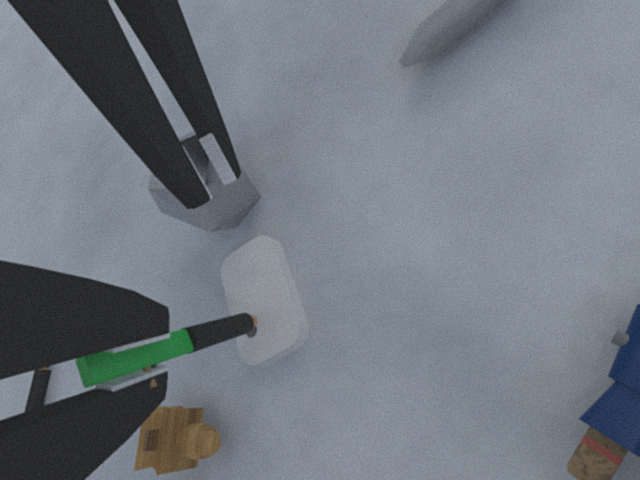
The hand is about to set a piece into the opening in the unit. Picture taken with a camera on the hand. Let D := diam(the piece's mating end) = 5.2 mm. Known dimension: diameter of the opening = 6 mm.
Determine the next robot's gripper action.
Tilt the piece's tail end 14.7° toward the top of the picture and 12.2° away from the viewer, pivoting on its tip. Shift the piece 4 mm toward the bottom of the picture. Then push it straight in.
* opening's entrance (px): (251, 330)
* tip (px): (252, 321)
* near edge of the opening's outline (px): (256, 331)
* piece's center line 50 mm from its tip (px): (169, 345)
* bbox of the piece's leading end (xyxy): [246, 314, 257, 327]
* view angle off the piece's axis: 30.5°
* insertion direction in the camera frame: [0.49, 0.30, 0.82]
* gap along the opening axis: 1 mm
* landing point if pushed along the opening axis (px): (253, 321)
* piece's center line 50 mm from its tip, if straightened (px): (152, 298)
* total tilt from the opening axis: 19.0°
